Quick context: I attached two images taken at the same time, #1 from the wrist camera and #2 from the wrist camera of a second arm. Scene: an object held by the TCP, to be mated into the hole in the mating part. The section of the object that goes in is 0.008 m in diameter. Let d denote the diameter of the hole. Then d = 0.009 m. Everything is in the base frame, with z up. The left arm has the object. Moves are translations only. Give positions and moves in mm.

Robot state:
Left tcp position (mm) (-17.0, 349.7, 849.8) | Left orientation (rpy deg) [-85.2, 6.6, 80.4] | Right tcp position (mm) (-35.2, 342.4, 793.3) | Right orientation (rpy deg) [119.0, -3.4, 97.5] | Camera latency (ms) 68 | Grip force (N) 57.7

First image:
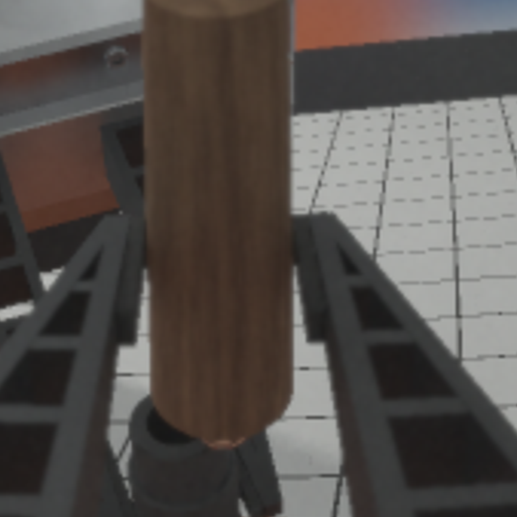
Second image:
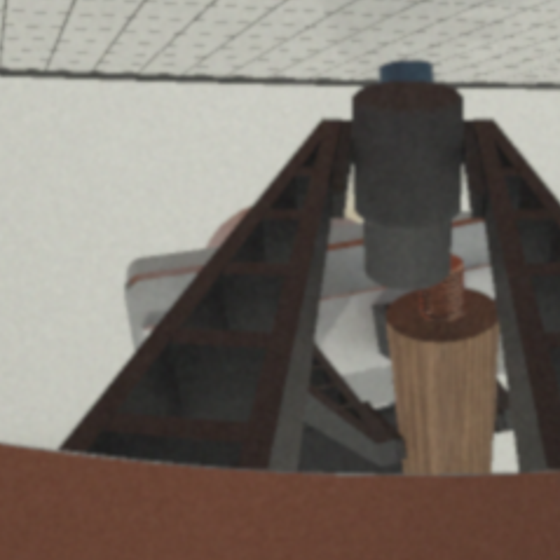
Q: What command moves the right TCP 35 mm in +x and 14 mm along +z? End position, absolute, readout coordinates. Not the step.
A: (-0.2, 342.4, 807.3)
